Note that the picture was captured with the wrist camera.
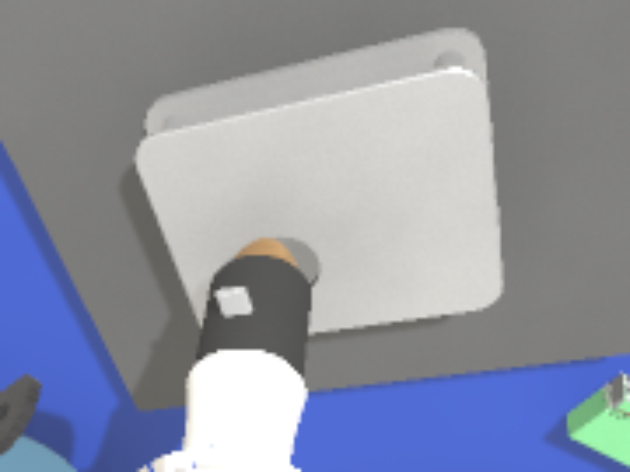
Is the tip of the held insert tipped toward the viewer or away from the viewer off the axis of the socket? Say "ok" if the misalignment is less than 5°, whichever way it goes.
ok
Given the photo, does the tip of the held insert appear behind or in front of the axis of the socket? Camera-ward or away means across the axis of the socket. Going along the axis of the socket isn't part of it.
in front
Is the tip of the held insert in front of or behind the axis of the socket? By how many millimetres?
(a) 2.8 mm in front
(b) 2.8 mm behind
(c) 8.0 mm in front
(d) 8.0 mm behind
a
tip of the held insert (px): (266, 256)
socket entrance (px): (281, 268)
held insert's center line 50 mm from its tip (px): (234, 464)
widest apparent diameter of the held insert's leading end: 45 px
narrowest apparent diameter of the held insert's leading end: 36 px
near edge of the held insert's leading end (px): (268, 238)
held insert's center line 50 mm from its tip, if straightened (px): (234, 464)
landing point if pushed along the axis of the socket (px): (266, 254)
